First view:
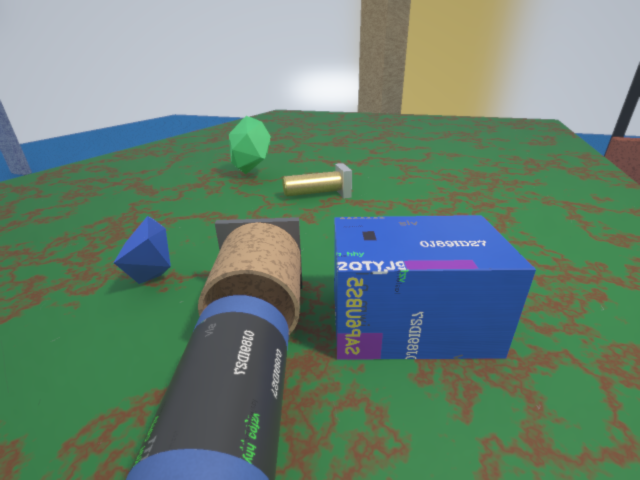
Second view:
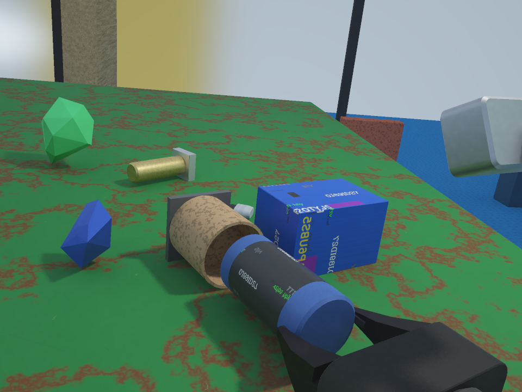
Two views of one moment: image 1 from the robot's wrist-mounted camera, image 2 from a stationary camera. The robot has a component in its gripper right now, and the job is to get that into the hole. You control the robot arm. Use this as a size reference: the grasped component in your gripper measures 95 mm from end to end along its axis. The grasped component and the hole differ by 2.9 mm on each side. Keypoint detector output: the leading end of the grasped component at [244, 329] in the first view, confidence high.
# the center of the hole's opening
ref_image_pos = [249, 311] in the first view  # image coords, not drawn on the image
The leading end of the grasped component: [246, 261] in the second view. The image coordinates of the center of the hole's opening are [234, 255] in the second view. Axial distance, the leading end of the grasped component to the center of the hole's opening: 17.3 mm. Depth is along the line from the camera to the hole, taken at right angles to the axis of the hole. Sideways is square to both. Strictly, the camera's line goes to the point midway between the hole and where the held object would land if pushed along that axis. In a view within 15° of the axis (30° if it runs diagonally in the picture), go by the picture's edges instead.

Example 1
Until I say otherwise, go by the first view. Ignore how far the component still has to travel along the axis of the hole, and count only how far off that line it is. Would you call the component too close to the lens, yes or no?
Yes

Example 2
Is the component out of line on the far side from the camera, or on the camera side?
On the camera side, 2.9 mm.

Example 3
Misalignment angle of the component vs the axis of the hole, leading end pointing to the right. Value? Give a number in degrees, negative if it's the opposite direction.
+1

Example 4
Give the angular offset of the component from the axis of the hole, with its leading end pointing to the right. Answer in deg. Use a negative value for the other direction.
+1

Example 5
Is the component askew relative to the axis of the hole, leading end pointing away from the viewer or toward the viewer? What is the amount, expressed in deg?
0°

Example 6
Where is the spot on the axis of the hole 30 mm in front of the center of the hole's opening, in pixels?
[240, 351]

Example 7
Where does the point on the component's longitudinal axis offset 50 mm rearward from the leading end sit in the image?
[221, 417]

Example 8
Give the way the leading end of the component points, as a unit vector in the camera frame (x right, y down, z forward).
[-0.01, -0.46, 0.89]

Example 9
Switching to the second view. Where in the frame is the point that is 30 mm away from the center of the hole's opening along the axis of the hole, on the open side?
[255, 273]

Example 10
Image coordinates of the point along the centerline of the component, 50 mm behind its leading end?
[284, 294]

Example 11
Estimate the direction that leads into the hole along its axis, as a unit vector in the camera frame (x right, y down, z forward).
[-0.55, -0.34, 0.76]

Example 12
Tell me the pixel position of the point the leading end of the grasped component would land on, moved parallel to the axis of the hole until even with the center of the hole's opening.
[235, 252]

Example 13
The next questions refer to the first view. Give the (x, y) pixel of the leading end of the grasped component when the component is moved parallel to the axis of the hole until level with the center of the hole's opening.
[249, 307]

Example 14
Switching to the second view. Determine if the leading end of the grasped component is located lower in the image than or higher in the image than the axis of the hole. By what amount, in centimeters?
Higher, 0.24 cm

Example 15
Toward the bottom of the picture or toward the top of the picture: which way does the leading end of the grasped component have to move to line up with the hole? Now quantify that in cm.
Down, 0.24 cm
